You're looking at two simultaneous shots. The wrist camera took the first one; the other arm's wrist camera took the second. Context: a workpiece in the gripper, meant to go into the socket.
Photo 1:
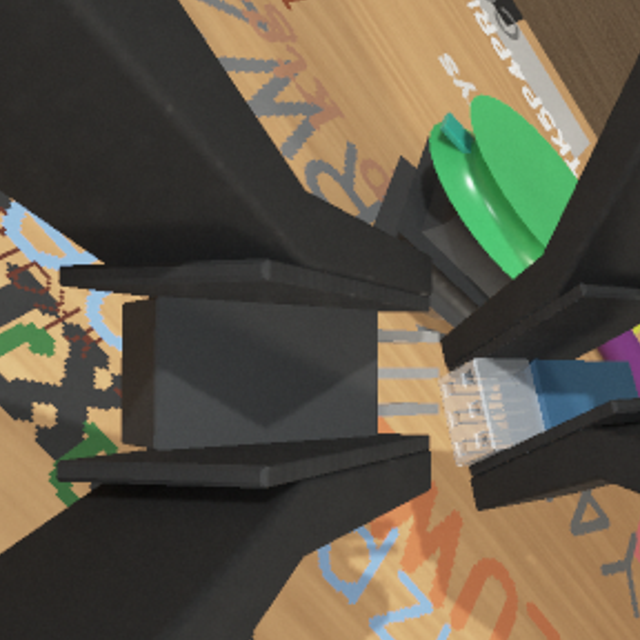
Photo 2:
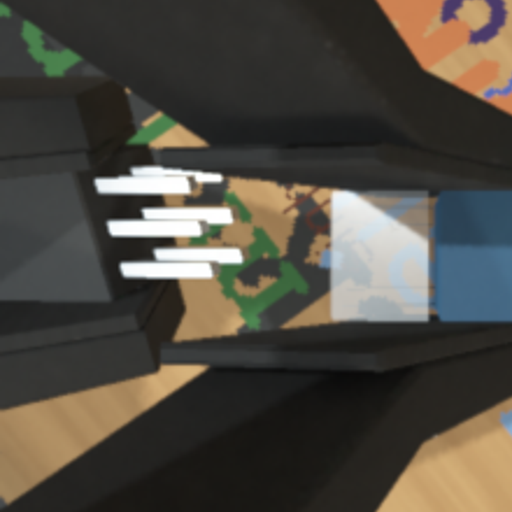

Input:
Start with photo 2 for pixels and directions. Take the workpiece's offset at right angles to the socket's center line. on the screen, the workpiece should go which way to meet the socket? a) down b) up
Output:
a

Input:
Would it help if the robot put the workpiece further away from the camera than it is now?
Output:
Yes

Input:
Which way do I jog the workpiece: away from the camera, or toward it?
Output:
away

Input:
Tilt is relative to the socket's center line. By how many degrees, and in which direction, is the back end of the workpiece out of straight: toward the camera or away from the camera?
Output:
2°, away from the camera

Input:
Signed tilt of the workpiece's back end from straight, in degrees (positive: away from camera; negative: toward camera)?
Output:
+2°
